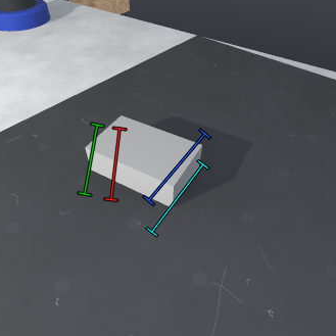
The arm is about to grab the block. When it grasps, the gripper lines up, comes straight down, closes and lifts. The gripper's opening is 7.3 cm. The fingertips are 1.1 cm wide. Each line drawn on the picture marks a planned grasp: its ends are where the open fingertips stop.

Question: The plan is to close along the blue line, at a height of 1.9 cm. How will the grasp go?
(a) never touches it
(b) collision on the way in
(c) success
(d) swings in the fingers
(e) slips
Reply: c
